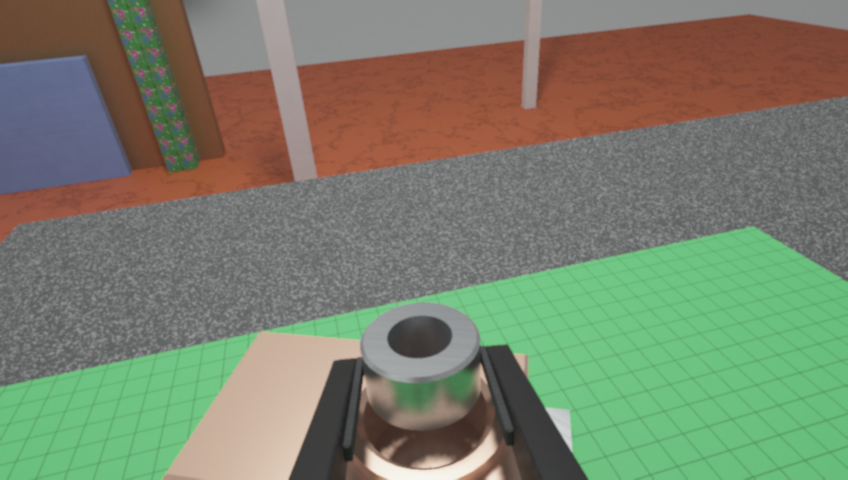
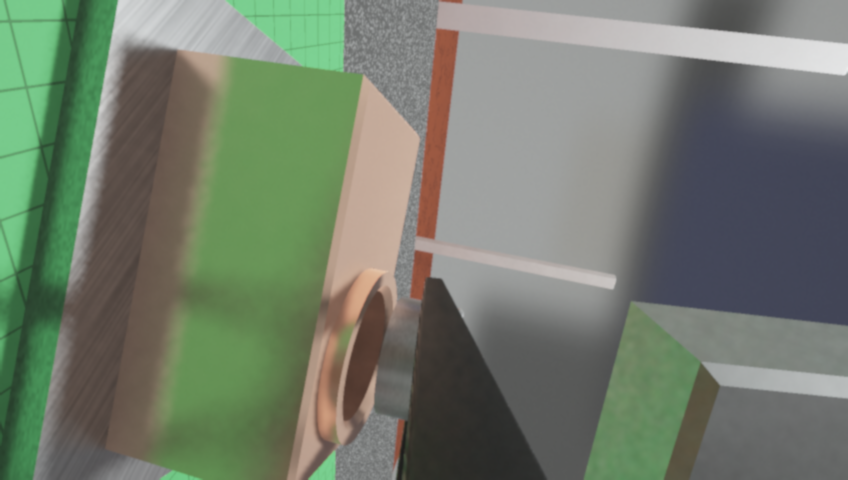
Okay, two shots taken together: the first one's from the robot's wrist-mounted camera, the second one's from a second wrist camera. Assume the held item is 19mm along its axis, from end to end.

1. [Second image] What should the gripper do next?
Tilt the held item's back end 2° toward the camera, pivoting on its leading end. Move the held item 2.0 mm down in the image and 4.0 mm toward the camera. Then slide it straight in.
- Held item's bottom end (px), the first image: [423, 383]
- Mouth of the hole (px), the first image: [424, 406]
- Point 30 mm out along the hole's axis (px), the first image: [418, 331]
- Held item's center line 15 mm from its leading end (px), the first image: [420, 345]
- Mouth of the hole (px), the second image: [370, 355]
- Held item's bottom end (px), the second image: [391, 353]
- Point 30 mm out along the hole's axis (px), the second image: [472, 381]
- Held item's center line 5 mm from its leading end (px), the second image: [407, 357]
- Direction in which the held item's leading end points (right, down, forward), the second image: [-0.97, -0.18, 0.14]
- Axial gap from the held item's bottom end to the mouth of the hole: 4.8 mm
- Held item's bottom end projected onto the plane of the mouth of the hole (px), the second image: [375, 350]
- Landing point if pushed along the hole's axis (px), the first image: [424, 394]

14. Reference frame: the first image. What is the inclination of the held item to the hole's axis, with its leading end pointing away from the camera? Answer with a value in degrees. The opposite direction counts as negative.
-3
